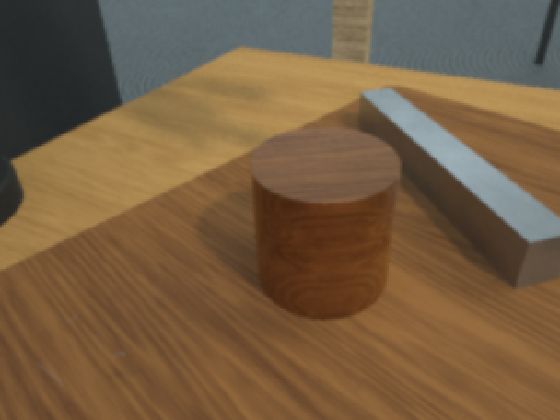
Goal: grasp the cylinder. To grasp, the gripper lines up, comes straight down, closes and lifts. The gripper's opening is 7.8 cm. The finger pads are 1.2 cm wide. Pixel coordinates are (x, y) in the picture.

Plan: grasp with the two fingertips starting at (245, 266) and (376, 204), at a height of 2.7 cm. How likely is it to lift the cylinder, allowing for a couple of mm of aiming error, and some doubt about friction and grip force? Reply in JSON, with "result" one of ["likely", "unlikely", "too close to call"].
{"result": "too close to call"}
